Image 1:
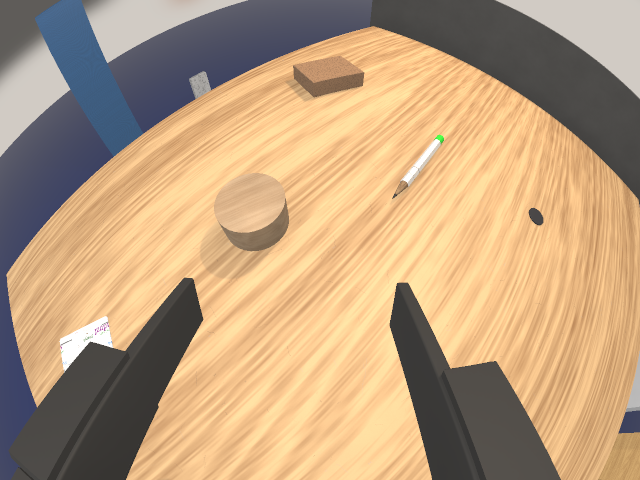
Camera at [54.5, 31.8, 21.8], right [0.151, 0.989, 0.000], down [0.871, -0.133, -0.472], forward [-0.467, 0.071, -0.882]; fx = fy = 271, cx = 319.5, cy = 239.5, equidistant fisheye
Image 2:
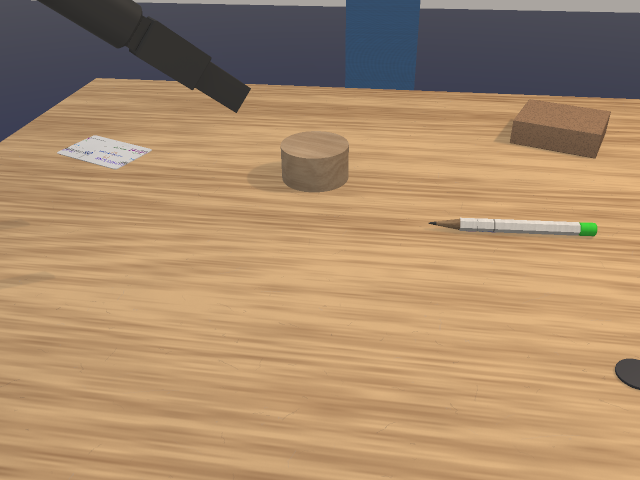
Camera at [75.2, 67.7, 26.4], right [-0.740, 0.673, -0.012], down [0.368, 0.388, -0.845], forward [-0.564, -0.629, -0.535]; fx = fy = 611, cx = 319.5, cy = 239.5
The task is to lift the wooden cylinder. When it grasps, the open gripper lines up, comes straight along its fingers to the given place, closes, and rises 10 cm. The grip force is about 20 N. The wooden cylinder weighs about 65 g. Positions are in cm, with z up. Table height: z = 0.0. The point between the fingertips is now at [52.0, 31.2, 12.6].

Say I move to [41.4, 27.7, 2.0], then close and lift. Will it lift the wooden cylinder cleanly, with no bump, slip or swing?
Yes.
